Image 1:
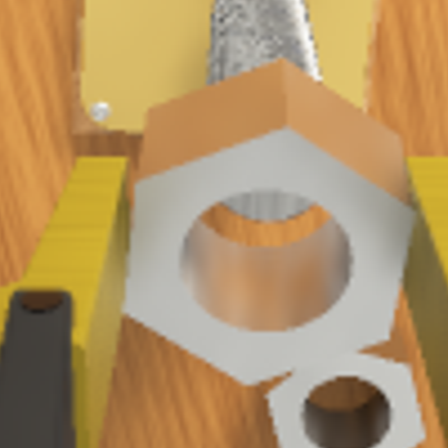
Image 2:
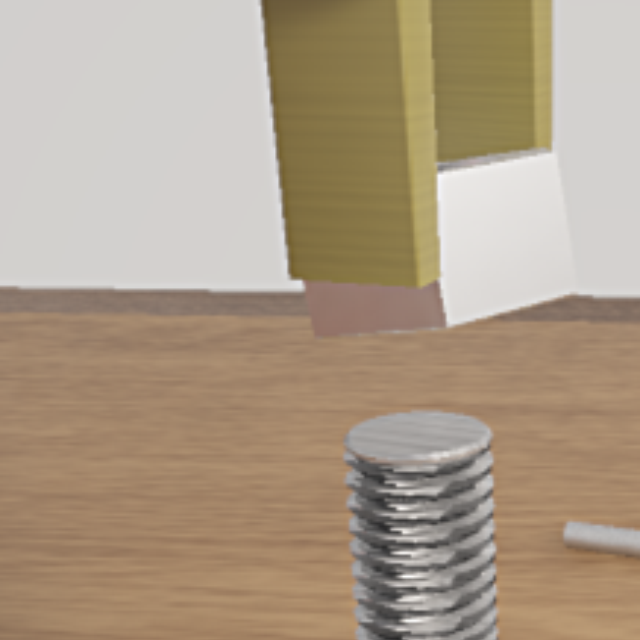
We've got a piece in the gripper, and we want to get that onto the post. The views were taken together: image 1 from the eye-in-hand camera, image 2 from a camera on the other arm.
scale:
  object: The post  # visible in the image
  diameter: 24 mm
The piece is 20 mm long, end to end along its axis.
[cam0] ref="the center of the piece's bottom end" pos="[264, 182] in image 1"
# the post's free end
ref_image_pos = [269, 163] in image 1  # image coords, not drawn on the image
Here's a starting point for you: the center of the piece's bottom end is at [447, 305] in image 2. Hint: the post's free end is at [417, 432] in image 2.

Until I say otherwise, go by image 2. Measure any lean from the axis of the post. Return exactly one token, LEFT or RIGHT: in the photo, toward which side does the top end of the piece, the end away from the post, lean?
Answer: LEFT
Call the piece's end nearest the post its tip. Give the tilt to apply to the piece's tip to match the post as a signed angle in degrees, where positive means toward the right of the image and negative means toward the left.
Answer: -8°
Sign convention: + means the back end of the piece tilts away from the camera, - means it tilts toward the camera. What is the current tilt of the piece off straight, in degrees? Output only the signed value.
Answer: +4
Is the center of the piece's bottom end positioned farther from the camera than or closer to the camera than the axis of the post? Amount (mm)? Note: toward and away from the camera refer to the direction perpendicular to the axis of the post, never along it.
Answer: 1.0 mm closer
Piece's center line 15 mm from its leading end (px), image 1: [265, 240]
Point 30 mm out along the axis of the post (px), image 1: [274, 242]
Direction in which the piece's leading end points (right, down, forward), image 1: [0.02, -0.41, 0.91]
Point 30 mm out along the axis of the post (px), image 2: [408, 241]
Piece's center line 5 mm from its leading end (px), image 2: [441, 272]
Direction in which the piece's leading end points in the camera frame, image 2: [0.15, 0.96, 0.25]
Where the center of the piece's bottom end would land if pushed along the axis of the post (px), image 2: [452, 432]
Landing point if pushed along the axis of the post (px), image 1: [262, 134]
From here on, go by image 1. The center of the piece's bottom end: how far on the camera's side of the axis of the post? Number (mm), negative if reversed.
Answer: 5.4
